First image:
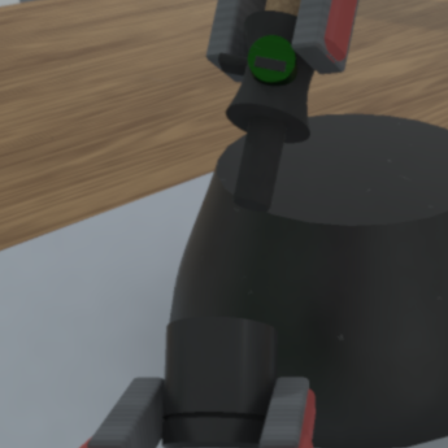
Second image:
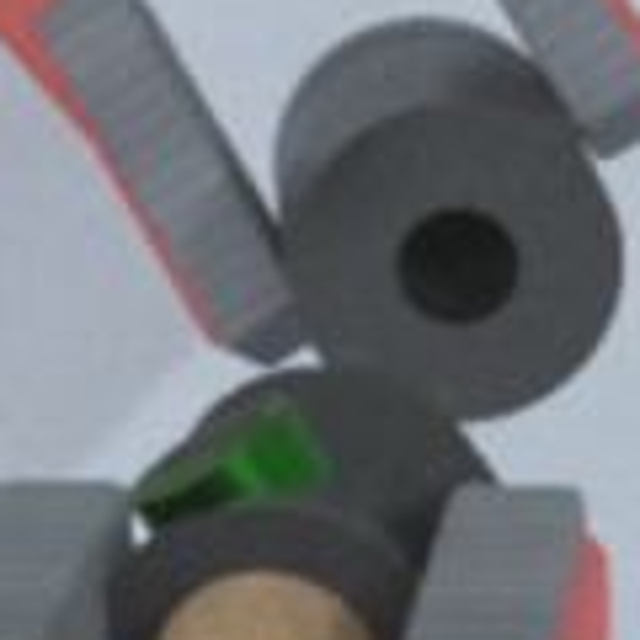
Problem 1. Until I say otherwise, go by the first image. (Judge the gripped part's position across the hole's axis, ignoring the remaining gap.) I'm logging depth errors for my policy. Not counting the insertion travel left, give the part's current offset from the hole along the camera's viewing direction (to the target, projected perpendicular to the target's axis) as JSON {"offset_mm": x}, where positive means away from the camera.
{"offset_mm": -4.4}
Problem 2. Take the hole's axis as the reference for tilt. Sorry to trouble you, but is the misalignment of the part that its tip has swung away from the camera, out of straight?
Yes
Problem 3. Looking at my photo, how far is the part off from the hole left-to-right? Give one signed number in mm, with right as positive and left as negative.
+4.9 mm
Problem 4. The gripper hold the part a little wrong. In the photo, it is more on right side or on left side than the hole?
Right side
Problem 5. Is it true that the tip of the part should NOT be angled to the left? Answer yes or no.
yes
